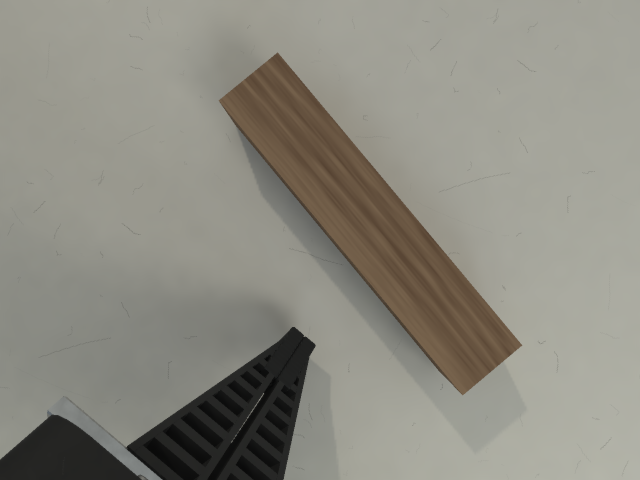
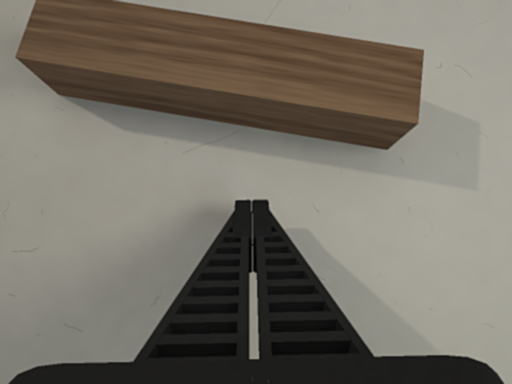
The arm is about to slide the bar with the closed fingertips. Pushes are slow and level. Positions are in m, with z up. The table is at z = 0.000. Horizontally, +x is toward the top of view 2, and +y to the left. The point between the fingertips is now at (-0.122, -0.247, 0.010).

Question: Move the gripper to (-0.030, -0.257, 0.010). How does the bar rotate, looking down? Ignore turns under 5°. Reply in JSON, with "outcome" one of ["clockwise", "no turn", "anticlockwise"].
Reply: {"outcome": "anticlockwise"}

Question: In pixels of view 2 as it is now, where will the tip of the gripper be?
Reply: (272, 30)

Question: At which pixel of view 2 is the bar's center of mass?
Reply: (224, 74)
